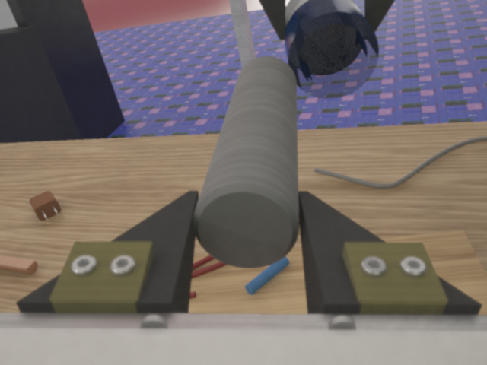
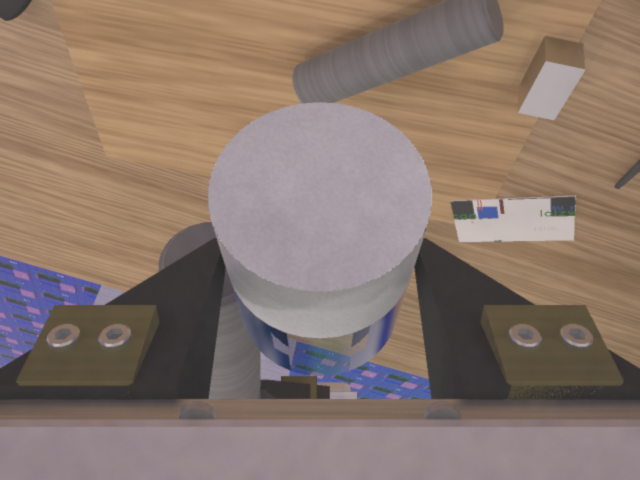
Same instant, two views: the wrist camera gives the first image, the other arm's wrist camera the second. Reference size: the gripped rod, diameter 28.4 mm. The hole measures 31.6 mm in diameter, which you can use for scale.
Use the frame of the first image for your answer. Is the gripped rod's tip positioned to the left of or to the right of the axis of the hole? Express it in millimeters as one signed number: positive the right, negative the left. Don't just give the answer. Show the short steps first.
Tip at x=266, y=84, hole at x=333, y=57
Gap along the axis ≈ 2.2 mm
Pushed straight in, it lands at x=266, y=82
Its miss has a component of 70.2 px to the left
Scale that way ≈ 2.13 px/mm
Offset = 70.2 / 2.13 = 33.0 mm
So: -33.0

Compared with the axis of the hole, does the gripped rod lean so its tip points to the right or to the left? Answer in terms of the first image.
right

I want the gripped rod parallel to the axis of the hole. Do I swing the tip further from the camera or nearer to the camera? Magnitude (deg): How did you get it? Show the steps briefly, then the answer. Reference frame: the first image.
Tip at x=266, y=84
50 mm back along its center line: x=260, y=127
If it were straight, that would be at x=270, y=137
The difference has a component of 12.1 px nearer to the camera
At about 2.24 px/mm, that's 12.1 / 2.24 = 5.4 mm
Its rear end leans asin(5.4 / 50) = 6° that way, so its tip points further from the camera
So: nearer, 6 degrees

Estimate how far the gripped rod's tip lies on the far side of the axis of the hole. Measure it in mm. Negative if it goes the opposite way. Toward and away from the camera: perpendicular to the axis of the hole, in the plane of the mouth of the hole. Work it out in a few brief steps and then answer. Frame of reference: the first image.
The first image: tip at x=266, y=84, hole at x=333, y=57
The second image: tip at x=209, y=260, hole at x=319, y=297
Let g be the gap along the axis, d the offset away from the first image's camera, and s the offset to the right in the first image
s ≈ -32.9 mm
In the first image it looks -1.5 mm out along the axis: 0.39 g + 0.9 d + 0.17 s = -1.5
In the second image it looks -10.5 mm out along the axis: 0.39 g - 0.89 d + 0.25 s = -10.5
Solving: g = 2.3 mm, d = 3.6 mm
So: 3.6

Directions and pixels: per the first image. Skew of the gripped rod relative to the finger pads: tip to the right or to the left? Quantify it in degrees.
right, 5 degrees
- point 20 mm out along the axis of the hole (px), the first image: x=339, y=75
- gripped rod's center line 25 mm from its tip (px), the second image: x=215, y=301
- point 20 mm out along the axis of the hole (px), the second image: x=319, y=324
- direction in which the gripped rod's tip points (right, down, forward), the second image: [0.08, -0.55, -0.83]
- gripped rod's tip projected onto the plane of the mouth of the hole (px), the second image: x=208, y=256

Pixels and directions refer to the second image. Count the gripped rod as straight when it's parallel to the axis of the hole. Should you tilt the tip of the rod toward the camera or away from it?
toward

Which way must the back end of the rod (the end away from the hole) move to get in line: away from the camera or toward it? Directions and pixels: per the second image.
Away from the camera
